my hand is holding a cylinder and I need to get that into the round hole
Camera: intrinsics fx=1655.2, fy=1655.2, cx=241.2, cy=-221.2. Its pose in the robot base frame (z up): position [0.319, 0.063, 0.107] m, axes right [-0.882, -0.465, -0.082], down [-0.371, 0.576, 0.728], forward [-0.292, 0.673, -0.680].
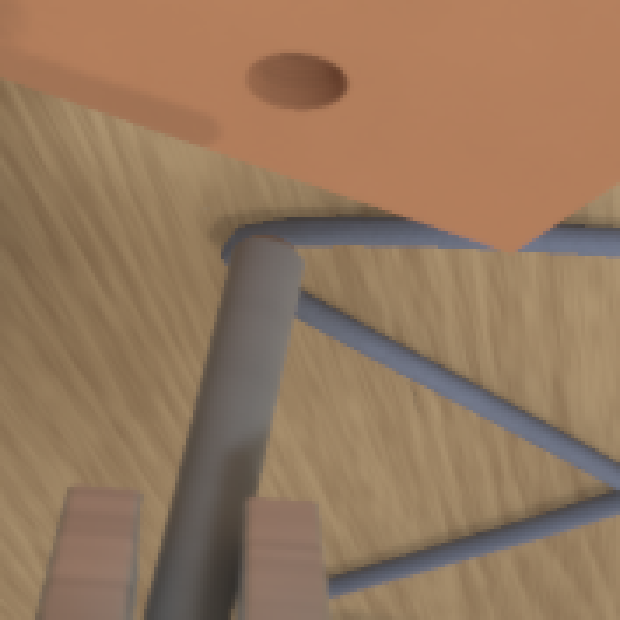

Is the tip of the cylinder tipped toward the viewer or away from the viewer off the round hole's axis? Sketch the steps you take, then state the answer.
If it were straight, the cylinder would be seen about 63° from end-on
It's seen about 60° from end-on
Its rear end leans 63 - 60 = 3° toward the viewer, so its tip points away from the viewer
Answer: Away
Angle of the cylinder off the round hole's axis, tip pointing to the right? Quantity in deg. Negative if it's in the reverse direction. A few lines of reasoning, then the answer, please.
Tip at x=270, y=248
20 mm back along its center line: x=208, y=524
If it were straight, that would be at x=248, y=538
The difference has a component of 40.9 px to the left
At about 15.81 px/mm, that's 40.9 / 15.81 = 2.6 mm
Its rear end leans asin(2.6 / 20) = 7° that way, so its tip points to the right
Answer: 7
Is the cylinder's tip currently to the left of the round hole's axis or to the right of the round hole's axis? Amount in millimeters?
Left, 1.0 mm
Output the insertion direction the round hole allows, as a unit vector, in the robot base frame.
[0.00, 0.00, -1.00]
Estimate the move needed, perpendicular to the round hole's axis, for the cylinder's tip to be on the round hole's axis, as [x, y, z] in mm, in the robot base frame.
[3.9, -9.9, 0.0]
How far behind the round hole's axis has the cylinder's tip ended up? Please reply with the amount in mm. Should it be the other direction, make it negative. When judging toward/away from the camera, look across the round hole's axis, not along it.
10.6
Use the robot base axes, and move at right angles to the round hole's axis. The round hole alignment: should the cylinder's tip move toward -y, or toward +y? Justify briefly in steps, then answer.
Move to the right ≈ 1.0 mm, along [-0.89, -0.45, 0.00]
Move away from the viewer ≈ -10.6 mm, along [-0.45, 0.89, 0.00]
y: 1.0 × -0.45 + -10.6 × 0.89 = -9.9 mm
Answer: -y
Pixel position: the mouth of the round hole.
x=296, y=81
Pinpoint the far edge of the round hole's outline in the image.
x=294, y=109
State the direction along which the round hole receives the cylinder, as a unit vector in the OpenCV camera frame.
[0.08, -0.73, 0.68]
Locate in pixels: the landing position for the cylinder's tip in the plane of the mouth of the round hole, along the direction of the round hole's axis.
x=277, y=158
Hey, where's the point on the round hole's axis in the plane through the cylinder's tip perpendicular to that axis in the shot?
x=290, y=174
